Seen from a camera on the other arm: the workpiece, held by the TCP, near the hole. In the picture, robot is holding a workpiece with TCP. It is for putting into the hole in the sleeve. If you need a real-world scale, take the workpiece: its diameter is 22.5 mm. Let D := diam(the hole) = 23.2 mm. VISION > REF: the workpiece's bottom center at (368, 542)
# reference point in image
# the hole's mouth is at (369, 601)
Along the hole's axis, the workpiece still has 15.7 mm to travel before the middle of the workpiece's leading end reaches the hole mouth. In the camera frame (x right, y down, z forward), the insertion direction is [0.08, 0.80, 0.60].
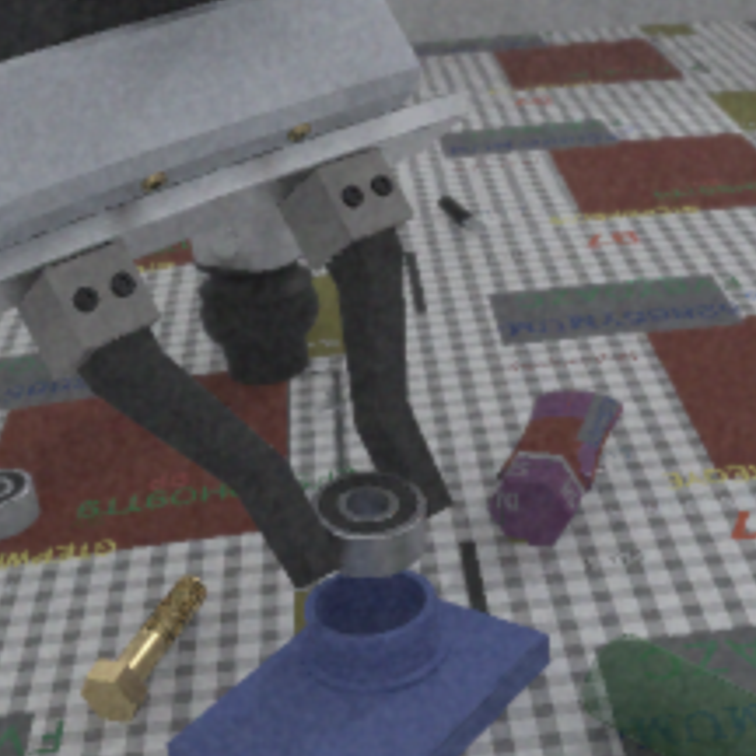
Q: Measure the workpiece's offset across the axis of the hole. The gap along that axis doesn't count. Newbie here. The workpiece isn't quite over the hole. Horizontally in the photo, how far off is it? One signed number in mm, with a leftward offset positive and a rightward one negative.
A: -1.3 mm

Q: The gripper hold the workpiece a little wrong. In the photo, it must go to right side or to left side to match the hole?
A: Left side

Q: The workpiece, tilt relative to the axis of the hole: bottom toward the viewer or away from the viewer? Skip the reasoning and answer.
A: Away

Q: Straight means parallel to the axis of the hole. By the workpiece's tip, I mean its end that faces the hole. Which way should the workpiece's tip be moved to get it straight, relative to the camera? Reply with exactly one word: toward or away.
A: toward

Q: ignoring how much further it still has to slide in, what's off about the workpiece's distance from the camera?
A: it's too close

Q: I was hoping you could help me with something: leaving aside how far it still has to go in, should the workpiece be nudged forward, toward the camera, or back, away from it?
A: back

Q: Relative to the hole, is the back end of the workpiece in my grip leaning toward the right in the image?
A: Yes

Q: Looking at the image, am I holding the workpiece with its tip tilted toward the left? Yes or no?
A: Yes

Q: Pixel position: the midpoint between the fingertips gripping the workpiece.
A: (376, 546)

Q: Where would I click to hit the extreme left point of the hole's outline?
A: (313, 609)

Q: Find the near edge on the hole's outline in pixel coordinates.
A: (374, 634)

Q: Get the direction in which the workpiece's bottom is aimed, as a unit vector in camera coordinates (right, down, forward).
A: [-0.02, 0.74, 0.67]

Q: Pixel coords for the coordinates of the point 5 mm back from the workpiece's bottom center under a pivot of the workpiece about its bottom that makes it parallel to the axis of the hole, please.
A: (365, 520)

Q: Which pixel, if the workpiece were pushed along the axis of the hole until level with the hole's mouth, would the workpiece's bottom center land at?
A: (377, 607)
